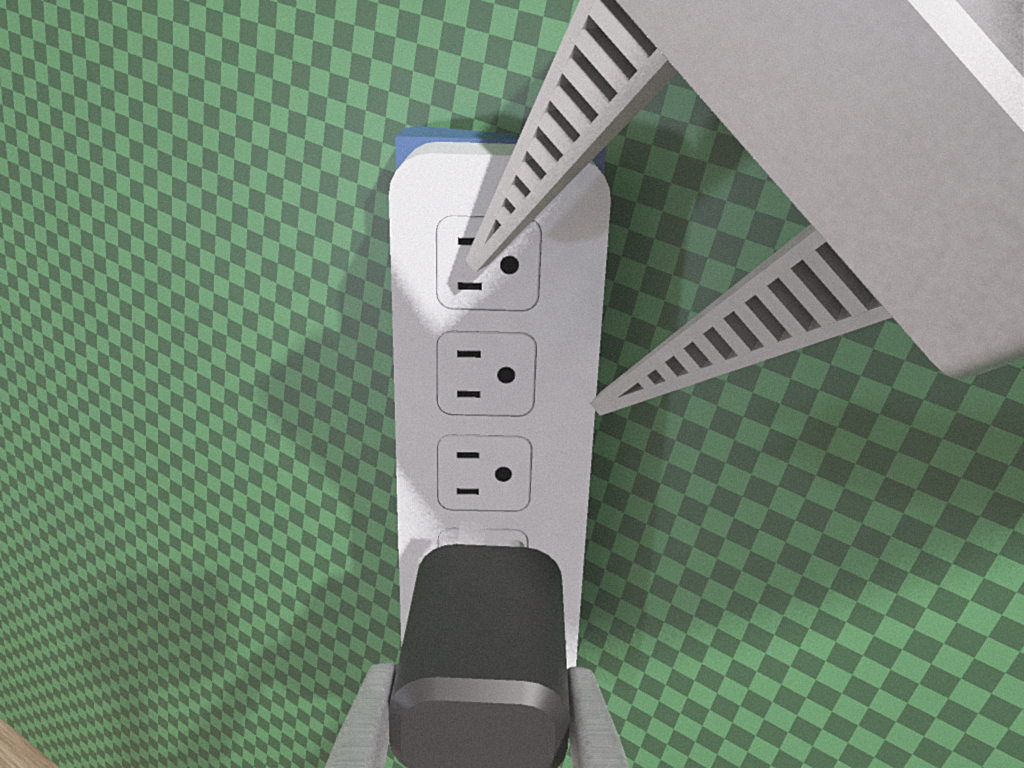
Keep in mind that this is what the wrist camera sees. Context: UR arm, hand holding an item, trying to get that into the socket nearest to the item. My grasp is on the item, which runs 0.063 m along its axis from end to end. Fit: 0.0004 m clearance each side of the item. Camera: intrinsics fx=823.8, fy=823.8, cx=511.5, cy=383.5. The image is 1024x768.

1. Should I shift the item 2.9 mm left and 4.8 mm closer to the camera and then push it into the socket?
Not yet. That move goes the wrong way. Move the item 2.9 mm left and 4.8 mm farther from the camera. Then guide it straight in.
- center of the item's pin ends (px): (492, 545)
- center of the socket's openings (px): (484, 473)
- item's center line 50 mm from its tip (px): (481, 691)
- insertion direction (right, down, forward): [-0.01, -0.38, 0.92]
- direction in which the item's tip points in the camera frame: [0.02, -0.40, 0.92]
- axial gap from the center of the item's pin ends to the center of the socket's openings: 46.3 mm
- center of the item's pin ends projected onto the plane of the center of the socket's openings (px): (494, 460)
